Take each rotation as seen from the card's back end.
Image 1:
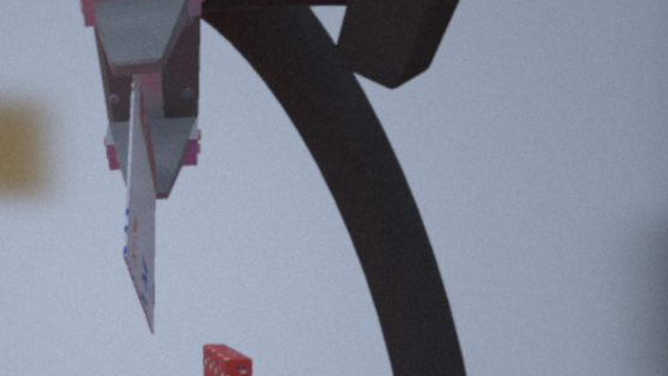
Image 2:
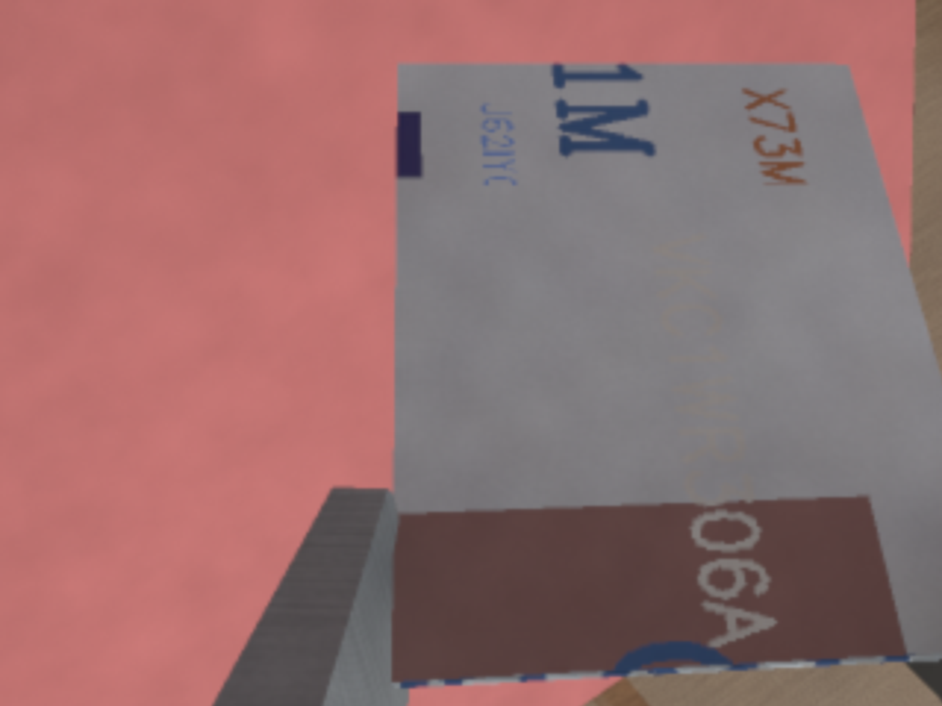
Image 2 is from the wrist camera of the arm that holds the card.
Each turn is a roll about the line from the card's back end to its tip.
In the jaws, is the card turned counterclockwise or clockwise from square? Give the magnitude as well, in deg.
5° clockwise
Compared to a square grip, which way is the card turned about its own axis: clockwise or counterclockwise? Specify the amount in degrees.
5° clockwise
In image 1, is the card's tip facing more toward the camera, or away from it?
toward
